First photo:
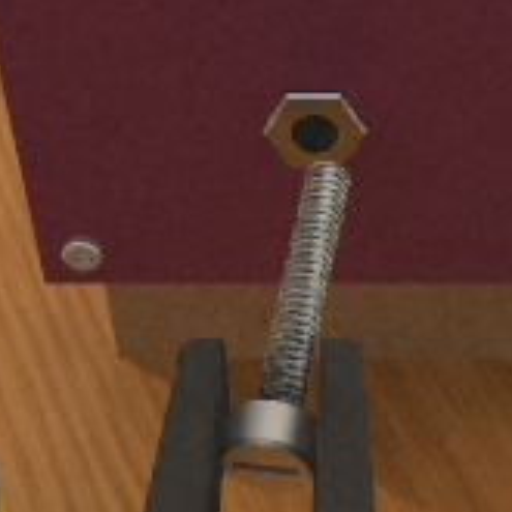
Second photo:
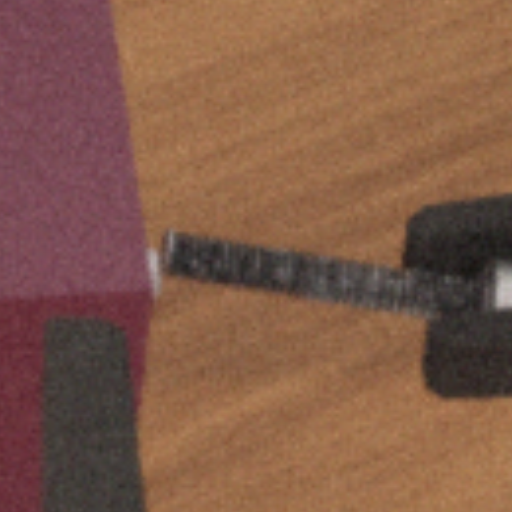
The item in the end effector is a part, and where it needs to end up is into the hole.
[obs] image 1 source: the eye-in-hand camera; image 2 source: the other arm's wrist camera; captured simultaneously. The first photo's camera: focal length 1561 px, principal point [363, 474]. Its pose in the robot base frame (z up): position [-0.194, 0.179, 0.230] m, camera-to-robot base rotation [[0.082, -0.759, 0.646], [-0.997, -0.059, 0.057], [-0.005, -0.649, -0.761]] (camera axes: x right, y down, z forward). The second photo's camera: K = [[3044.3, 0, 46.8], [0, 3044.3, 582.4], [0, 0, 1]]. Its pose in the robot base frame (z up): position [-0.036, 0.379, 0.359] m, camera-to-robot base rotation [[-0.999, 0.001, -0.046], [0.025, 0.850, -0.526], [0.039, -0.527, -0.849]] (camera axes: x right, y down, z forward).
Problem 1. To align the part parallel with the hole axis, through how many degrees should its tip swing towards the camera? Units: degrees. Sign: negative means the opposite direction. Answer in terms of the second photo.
-2
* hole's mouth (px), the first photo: [314, 134]
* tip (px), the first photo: [328, 175]
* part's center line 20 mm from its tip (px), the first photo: [296, 322]
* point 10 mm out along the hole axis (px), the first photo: [312, 192]
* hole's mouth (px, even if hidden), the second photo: [94, 269]
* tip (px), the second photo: [162, 252]
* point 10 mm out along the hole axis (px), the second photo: [195, 263]
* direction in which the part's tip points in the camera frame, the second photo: [-0.98, -0.14, -0.15]
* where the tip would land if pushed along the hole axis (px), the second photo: [92, 256]
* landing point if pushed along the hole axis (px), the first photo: [329, 135]
